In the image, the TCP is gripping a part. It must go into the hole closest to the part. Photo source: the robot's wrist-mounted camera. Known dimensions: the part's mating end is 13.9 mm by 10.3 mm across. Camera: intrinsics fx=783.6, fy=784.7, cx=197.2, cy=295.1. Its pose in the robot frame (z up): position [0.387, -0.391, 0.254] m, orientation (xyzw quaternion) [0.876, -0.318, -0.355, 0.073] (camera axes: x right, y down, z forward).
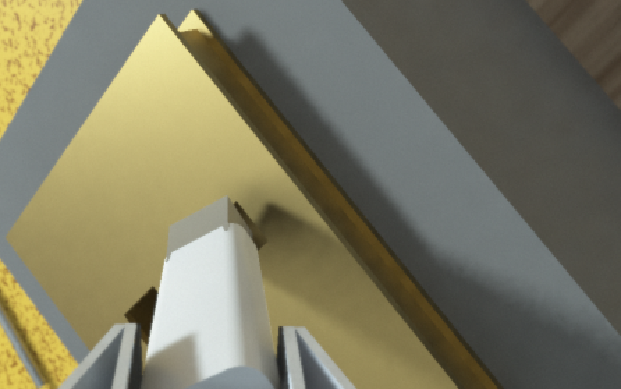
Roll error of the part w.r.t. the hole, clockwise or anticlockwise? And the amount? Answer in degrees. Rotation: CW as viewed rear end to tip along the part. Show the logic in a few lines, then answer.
Across its tip, its midline runs from (184,242) to (238,213)
Matched to the hole, that would run from (191,249) to (231,206)
So it's rolled about 19° clockwise
Final answer: Clockwise, 19°

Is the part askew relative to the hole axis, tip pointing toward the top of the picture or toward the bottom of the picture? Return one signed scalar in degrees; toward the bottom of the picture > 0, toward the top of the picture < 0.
-26

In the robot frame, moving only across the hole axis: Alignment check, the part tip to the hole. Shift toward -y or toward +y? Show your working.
Move toward the bottom of the picture ≈ 4.3 mm, along [-0.22, -0.97, 0.00]
Move further from the camera ≈ 1.5 mm, along [-0.97, 0.22, 0.00]
y: 4.3 × -0.97 + 1.5 × 0.22 = -3.8 mm
Final answer: -y

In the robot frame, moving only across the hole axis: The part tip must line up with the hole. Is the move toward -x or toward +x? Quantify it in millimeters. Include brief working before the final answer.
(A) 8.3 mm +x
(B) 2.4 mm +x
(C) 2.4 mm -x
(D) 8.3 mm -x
Move toward the bottom of the picture ≈ 4.3 mm, along [-0.22, -0.97, 0.00]
Move further from the camera ≈ 1.5 mm, along [-0.97, 0.22, 0.00]
x: 4.3 × -0.22 + 1.5 × -0.97 = -2.4 mm
Final answer: C

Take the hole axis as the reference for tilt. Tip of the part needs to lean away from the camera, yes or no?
No

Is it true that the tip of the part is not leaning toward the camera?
Yes

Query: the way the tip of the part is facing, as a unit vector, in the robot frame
[-0.25, 0.52, -0.82]

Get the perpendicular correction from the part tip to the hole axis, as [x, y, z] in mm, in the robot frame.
[-2.4, -3.9, 0.0]

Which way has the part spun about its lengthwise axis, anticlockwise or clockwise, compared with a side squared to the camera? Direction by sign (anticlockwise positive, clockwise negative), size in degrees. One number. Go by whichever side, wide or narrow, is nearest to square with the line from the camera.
+32

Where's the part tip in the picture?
(211,228)

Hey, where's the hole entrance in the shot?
(232,239)

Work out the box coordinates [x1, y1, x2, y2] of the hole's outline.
[198, 200, 268, 277]

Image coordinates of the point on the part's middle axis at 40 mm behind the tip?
(209,348)

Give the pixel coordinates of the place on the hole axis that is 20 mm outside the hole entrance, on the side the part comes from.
(177,270)

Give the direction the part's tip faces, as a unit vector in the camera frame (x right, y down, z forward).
[0.02, -0.57, 0.82]

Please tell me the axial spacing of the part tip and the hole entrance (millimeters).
6.4 mm

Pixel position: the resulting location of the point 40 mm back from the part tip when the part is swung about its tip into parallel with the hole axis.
(78,296)

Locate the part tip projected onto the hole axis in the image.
(216,249)

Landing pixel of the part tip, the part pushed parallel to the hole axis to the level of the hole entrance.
(227,219)

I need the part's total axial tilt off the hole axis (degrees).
35°
